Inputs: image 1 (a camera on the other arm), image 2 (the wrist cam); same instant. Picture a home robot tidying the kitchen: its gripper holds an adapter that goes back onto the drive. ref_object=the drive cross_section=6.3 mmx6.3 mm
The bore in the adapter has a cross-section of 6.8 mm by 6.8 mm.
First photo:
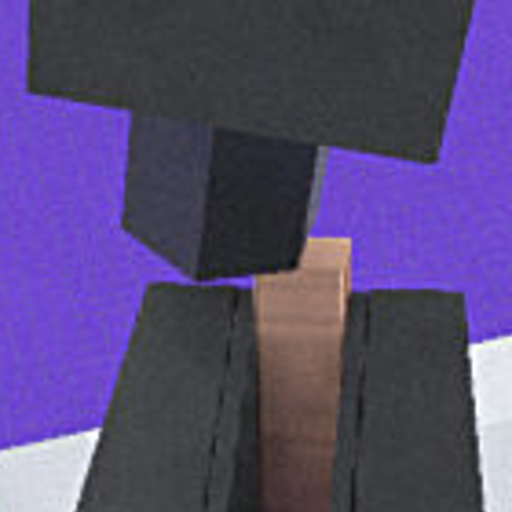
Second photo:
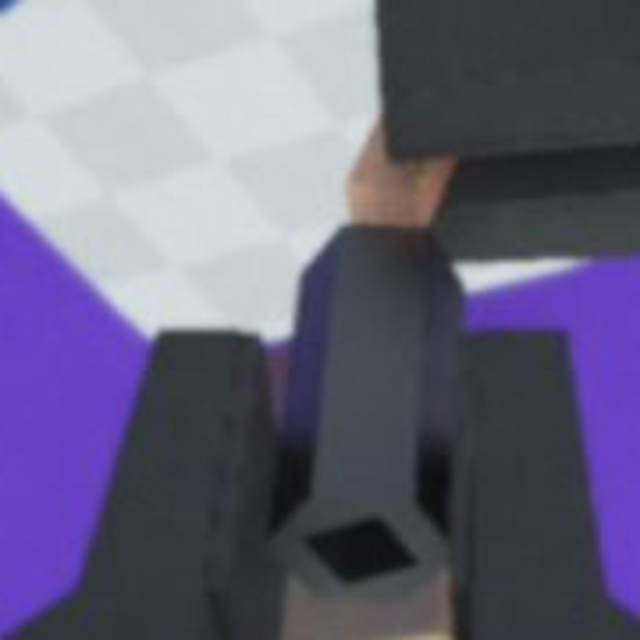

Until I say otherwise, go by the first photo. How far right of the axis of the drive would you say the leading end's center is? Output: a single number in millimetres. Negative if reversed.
-5.7
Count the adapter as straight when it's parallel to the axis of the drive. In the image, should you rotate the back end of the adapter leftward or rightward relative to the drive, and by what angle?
Leftward, 7°
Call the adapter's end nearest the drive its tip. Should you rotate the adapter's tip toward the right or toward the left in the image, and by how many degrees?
Toward the right, 7°
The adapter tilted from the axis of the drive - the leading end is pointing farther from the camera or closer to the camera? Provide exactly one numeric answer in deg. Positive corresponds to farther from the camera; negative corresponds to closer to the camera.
19
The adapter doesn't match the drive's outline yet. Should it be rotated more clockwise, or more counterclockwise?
It should be rotated more clockwise.
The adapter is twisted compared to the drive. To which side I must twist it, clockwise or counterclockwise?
Clockwise
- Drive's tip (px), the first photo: (303, 252)
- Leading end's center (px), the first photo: (220, 221)
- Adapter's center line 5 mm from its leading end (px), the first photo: (228, 164)
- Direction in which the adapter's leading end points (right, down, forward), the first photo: [-0.19, 0.76, 0.62]
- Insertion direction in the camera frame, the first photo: [-0.03, 0.93, 0.36]
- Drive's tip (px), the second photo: (382, 213)
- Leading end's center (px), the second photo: (382, 275)
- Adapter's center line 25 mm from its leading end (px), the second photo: (364, 503)
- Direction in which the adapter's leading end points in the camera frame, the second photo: [0.00, -0.70, 0.71]
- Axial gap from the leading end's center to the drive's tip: 2.3 mm
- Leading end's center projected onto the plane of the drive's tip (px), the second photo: (391, 255)
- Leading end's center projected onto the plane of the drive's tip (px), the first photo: (221, 252)
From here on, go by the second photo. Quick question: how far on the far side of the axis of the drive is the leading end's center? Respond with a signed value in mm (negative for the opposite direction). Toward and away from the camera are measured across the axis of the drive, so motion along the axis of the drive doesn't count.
5.3
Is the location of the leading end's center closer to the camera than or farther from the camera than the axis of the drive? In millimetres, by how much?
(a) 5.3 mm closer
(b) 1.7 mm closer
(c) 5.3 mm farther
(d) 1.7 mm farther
c
